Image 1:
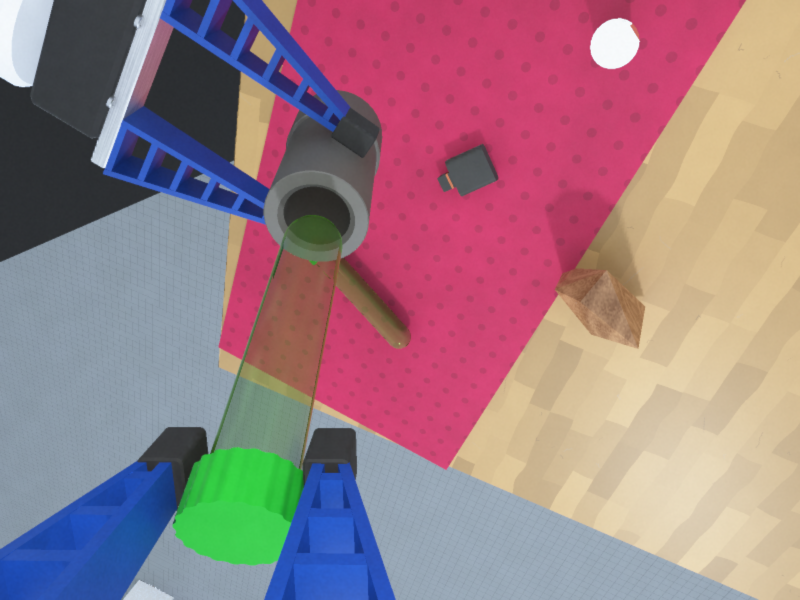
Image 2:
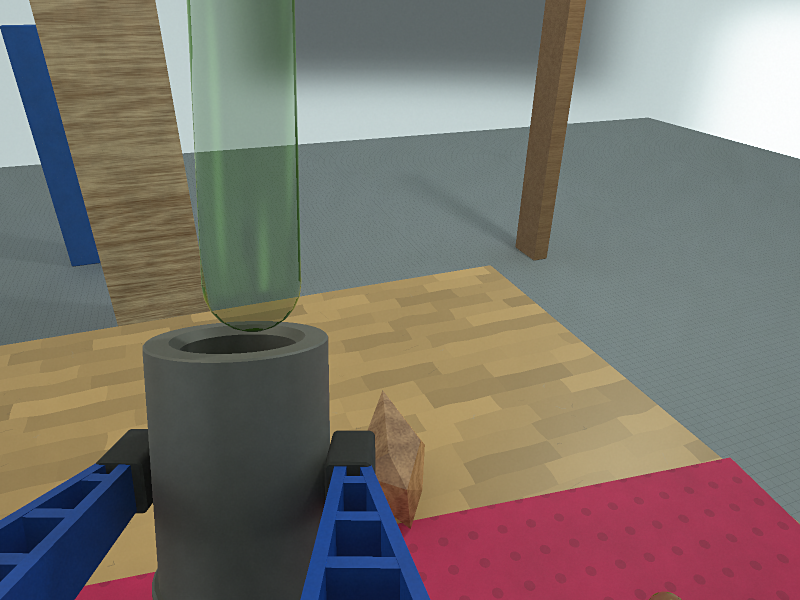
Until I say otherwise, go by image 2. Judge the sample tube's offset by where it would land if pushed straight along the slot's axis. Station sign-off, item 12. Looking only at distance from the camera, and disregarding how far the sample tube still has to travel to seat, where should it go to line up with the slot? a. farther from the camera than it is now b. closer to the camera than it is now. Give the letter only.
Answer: b

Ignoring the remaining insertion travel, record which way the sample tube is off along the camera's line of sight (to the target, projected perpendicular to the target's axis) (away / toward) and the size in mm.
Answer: Away, 1.1 mm

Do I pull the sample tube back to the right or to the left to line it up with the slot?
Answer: left
